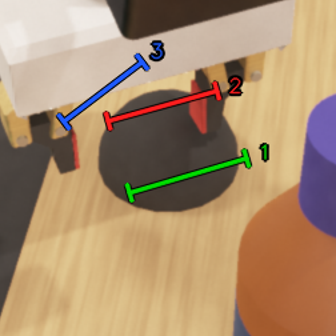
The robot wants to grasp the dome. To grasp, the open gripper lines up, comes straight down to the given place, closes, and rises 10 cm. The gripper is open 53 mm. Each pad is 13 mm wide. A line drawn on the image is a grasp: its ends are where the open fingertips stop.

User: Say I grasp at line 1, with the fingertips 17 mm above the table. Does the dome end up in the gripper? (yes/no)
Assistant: no
